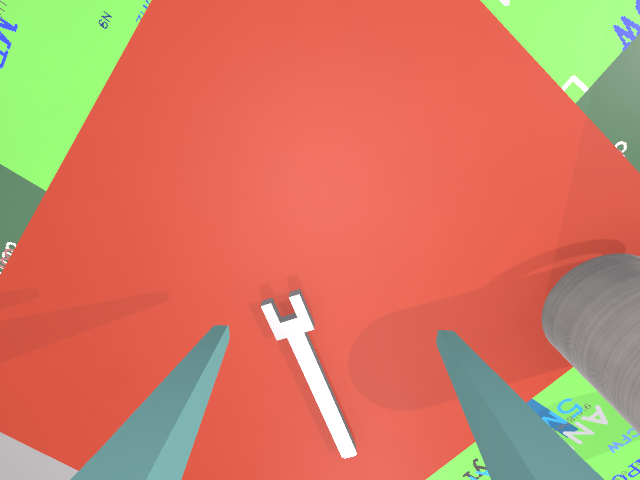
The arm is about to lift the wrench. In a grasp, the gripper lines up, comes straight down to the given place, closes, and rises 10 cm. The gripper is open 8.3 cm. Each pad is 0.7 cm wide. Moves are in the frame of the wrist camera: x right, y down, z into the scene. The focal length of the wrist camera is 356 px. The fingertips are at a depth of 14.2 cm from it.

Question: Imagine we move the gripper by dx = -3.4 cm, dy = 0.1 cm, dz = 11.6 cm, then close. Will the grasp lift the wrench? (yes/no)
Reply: no

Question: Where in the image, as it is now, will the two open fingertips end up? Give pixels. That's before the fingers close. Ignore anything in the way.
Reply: (223, 291) and (337, 293)
